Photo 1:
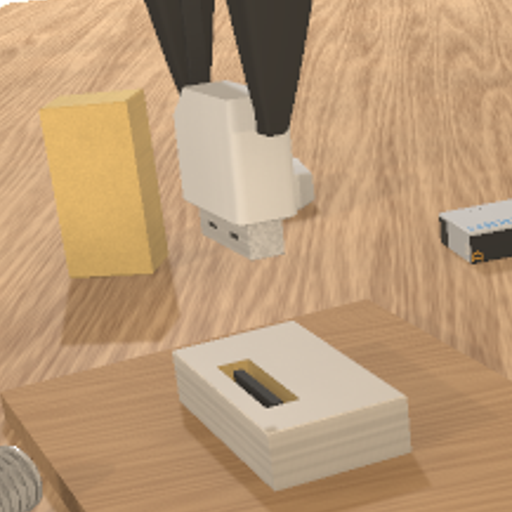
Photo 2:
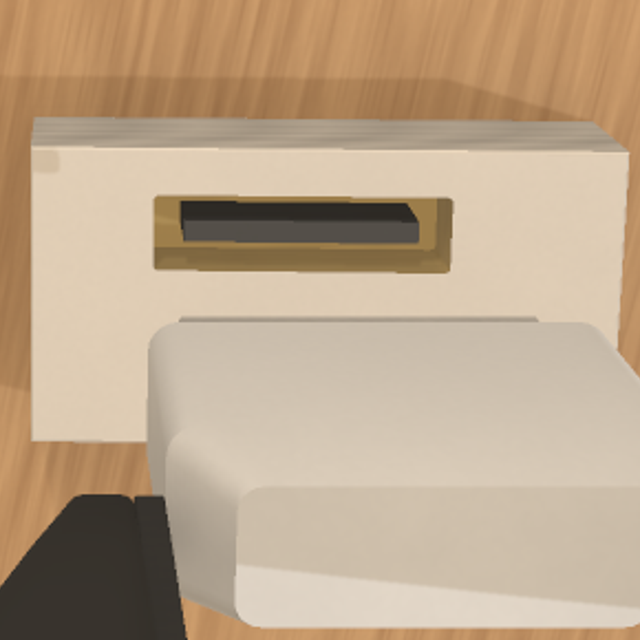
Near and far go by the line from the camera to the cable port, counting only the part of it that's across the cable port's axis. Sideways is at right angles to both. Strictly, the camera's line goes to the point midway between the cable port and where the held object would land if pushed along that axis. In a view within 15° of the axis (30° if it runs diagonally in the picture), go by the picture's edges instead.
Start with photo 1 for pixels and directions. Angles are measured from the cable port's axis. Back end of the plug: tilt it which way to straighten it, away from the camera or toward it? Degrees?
Toward the camera, 2°
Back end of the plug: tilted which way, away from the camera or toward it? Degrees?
Away from the camera, 2°
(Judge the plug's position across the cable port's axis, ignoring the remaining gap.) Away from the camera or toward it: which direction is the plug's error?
Away from the camera.
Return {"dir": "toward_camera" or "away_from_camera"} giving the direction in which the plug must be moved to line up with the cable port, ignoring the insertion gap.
{"dir": "toward_camera"}
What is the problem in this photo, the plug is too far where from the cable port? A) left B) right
B
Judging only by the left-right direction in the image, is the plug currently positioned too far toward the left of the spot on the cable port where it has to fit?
No
